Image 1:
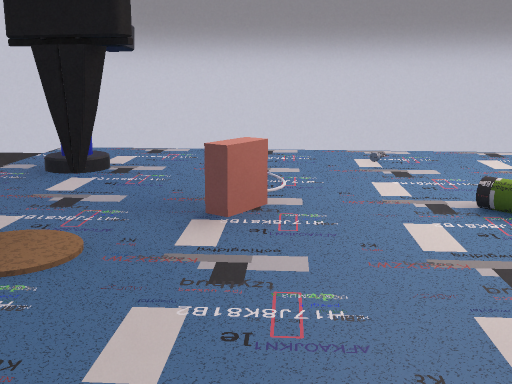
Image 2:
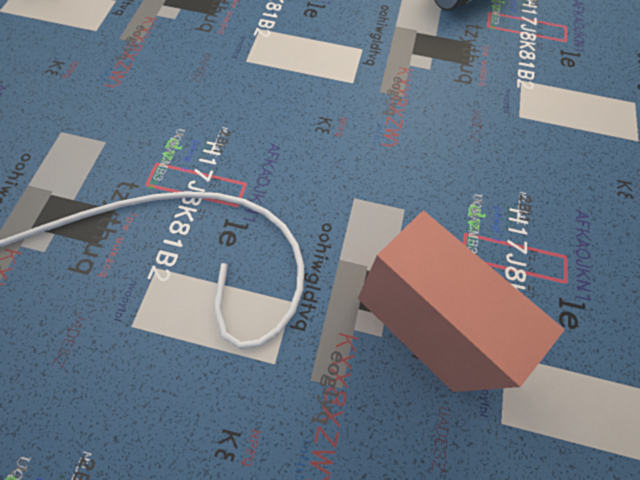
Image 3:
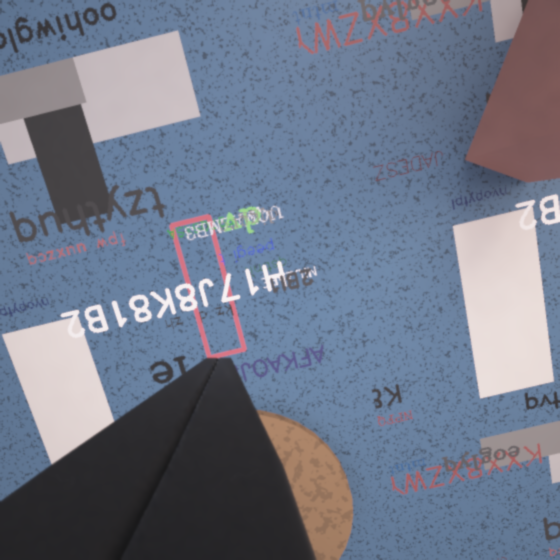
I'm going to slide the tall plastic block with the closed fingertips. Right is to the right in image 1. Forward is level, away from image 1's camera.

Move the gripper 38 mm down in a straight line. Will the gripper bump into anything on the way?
No
